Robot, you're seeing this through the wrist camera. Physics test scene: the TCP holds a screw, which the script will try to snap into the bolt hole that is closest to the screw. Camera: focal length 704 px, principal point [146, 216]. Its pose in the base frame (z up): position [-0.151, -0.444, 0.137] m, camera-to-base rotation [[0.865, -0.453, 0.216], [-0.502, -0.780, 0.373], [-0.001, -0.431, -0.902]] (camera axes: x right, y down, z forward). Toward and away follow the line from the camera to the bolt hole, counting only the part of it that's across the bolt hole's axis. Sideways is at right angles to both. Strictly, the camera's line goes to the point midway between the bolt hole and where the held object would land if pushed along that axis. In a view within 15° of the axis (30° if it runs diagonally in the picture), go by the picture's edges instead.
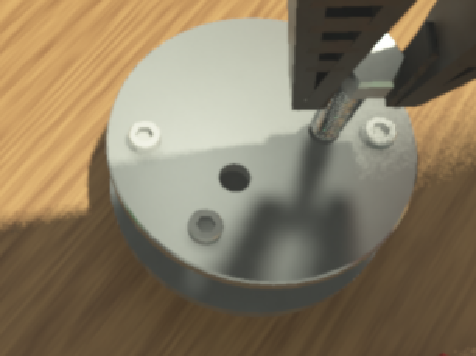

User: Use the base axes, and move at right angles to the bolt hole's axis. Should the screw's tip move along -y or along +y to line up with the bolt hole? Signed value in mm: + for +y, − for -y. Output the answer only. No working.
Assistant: 0.5
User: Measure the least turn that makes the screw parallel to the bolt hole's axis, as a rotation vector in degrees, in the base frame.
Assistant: [-10, 6, 0]
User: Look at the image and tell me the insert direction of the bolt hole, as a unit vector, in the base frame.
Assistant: [0.00, 0.00, -1.00]
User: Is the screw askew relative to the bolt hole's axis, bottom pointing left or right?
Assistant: left
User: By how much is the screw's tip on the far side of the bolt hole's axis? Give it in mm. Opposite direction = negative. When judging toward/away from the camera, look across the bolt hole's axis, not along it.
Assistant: -0.9
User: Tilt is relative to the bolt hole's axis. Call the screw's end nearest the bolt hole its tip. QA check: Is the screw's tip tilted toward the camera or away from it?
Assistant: The tip is tilted 11° away from the camera.
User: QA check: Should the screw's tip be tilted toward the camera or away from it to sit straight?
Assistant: The tip should be tilted 11° toward the camera.
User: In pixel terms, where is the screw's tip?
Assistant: [325, 125]
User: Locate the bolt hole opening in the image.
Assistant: [323, 130]
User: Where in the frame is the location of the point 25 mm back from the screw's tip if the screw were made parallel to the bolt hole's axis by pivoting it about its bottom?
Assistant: [361, 40]
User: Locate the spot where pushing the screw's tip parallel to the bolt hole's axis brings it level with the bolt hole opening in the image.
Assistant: [322, 134]
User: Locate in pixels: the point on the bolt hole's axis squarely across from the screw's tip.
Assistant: [327, 122]
